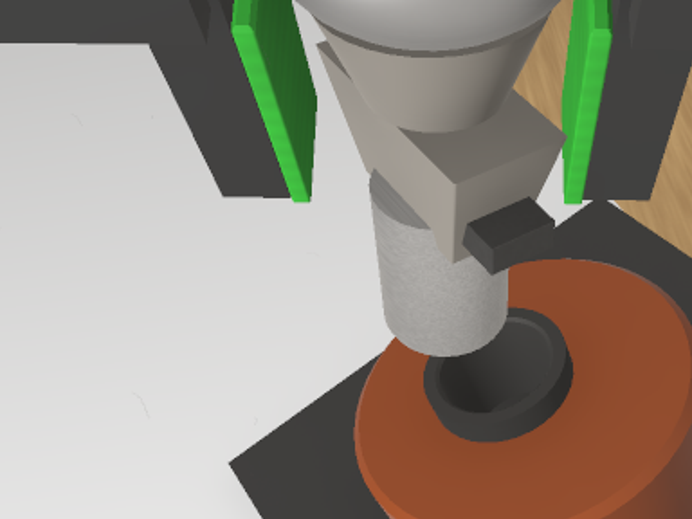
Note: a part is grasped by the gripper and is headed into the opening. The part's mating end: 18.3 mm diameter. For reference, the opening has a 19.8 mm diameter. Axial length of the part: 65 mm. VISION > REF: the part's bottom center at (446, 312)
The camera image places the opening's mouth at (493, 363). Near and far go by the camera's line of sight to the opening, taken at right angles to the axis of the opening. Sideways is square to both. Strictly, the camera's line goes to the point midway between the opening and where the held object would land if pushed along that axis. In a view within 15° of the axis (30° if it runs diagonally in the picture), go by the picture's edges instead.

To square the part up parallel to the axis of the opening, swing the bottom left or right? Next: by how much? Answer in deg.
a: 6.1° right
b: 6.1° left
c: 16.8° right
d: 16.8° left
c
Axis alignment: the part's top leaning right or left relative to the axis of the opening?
right
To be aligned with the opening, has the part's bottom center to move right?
yes
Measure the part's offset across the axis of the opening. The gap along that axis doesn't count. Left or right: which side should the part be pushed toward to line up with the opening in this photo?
right
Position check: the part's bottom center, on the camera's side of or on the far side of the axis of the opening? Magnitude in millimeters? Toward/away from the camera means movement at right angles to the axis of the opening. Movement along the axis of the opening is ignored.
6.6 mm to the camera's side
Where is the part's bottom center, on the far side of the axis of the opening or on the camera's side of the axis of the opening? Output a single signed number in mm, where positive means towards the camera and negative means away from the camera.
6.6
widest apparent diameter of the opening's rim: 116 px
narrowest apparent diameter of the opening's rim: 83 px
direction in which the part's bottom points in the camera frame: [-0.02, 0.60, 0.80]
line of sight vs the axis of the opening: 43.9°
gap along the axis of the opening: 21.1 mm
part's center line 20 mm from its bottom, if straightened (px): (395, 211)
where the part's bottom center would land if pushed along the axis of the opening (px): (489, 398)
